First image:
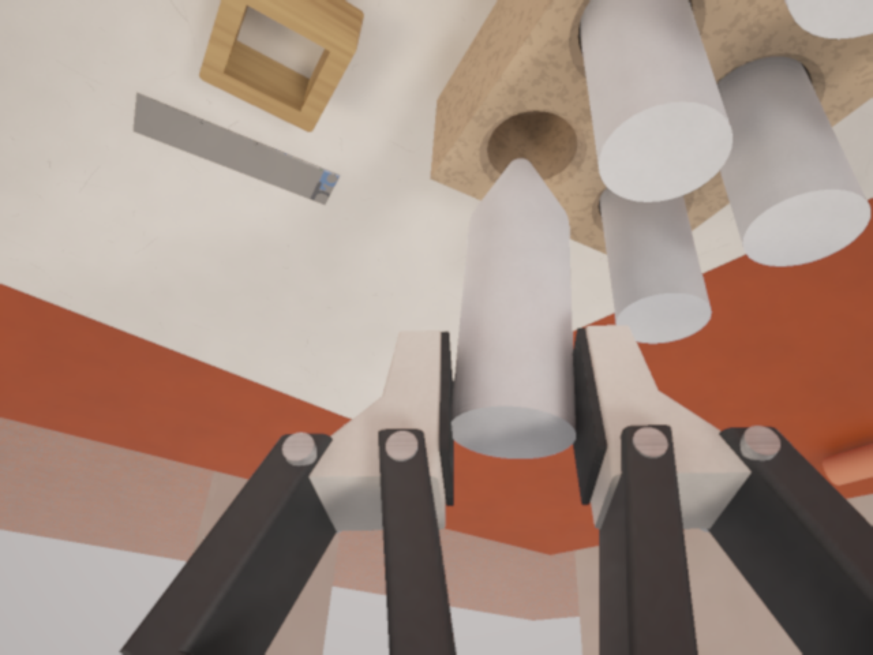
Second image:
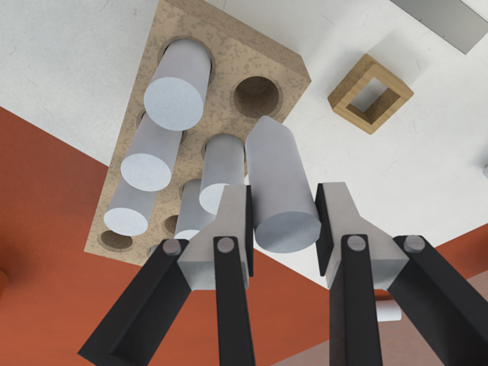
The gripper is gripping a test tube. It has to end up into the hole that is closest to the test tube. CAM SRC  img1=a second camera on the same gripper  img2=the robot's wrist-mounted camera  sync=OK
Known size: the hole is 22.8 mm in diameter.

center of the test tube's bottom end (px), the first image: x=520, y=167
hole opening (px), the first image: x=532, y=154
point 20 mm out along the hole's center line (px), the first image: x=535, y=211
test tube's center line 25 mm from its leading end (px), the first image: x=517, y=247
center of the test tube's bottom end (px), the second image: x=264, y=120
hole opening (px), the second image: x=256, y=100
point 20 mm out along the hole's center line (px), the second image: x=258, y=121
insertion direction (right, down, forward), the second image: [-0.01, -0.67, 0.74]
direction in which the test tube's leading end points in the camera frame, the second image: [-0.06, -0.68, 0.73]
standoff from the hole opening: 11 mm
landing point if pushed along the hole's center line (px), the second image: x=263, y=109
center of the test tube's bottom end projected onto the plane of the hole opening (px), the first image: x=519, y=137

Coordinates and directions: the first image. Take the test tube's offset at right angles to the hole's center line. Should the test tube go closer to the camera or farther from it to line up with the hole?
Farther

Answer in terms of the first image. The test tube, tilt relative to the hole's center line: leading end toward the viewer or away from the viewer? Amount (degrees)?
1° away

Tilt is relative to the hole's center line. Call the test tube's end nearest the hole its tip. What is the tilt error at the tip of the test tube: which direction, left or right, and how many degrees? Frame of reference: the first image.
Right, 3°

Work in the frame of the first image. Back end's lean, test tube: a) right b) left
b
